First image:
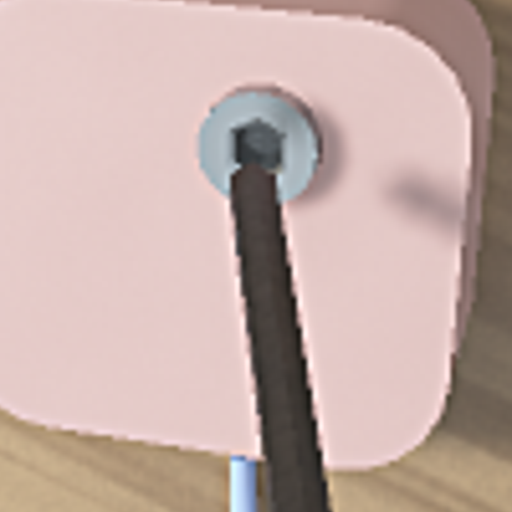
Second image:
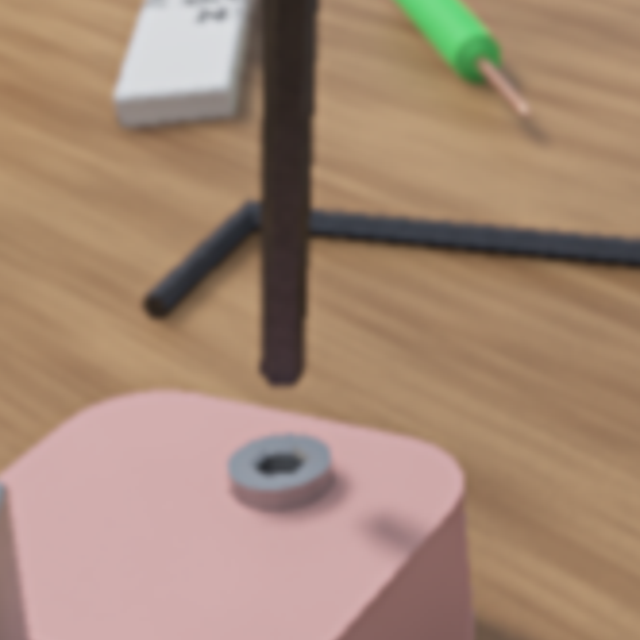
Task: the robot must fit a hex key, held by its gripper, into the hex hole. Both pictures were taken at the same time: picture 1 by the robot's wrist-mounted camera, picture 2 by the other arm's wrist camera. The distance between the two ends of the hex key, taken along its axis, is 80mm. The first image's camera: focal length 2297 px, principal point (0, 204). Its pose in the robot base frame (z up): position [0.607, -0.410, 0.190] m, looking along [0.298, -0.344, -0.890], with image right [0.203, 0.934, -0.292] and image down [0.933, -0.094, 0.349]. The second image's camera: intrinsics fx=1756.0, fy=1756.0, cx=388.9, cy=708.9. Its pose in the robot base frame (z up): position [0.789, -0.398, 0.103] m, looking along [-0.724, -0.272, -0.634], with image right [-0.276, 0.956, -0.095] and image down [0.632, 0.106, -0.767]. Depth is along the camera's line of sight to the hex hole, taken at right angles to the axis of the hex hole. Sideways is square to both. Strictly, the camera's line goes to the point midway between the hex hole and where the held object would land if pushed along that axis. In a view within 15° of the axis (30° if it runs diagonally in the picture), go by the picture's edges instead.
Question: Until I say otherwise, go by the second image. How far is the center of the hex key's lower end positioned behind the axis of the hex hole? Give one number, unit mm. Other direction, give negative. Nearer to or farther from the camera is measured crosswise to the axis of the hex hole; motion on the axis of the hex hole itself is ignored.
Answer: -0.3
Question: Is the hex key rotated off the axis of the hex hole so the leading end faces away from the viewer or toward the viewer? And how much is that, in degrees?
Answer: Away, 17°
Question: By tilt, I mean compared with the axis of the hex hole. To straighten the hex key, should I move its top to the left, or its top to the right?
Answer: Top to the left
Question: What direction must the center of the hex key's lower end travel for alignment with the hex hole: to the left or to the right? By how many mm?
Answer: Left, 1.4 mm
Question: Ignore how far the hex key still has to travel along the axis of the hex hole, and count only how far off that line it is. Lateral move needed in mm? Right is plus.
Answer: -1.4 mm
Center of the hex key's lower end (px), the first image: (251, 183)
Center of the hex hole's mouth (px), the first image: (256, 151)
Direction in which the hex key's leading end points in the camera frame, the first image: [0.02, -0.52, 0.86]
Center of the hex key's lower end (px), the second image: (282, 375)
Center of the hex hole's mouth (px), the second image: (279, 460)
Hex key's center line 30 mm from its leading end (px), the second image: (289, 81)
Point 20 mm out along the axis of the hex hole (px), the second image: (246, 255)
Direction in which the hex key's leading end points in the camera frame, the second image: [-0.07, 0.56, 0.82]
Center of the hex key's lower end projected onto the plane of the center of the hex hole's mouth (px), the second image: (294, 460)
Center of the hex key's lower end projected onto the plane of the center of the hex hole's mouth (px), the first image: (273, 146)
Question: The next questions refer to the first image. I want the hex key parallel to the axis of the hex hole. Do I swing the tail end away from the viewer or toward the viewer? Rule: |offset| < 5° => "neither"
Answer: neither
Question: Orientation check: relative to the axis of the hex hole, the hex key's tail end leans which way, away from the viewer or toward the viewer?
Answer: Away
